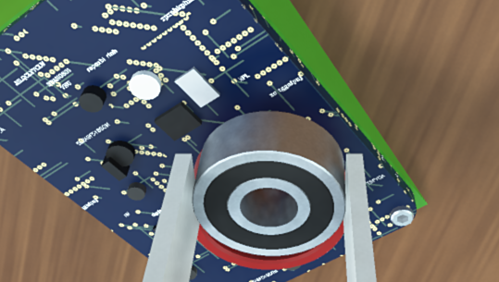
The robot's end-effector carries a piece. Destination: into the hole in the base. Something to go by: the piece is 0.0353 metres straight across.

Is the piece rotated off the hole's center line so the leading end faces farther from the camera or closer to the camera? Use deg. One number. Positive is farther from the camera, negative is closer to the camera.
-2.5

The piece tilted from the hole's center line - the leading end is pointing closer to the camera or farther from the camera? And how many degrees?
Closer, 2.5 degrees

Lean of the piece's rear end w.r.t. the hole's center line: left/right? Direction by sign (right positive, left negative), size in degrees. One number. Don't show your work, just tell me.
-0.6

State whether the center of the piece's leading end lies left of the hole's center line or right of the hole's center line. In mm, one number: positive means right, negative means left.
0.4

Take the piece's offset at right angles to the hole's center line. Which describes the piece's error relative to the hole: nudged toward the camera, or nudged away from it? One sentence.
It's nudged toward the camera.

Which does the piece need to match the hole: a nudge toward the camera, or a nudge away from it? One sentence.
It needs a nudge away from the camera.

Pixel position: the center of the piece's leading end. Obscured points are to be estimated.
(272, 166)

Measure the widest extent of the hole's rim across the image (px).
135 px

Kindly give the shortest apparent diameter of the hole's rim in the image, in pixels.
94 px

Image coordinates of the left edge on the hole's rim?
(199, 213)

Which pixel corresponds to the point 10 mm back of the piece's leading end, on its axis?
(269, 196)

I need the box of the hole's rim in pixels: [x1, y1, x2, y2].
[199, 167, 334, 262]

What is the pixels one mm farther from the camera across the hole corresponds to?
2.6

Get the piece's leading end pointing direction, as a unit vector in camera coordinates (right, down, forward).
[0.01, -0.61, 0.79]

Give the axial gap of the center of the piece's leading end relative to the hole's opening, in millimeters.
1.8 mm

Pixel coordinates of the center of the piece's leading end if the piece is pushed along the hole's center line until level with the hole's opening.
(272, 161)

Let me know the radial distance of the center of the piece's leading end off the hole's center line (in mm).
20.2 mm
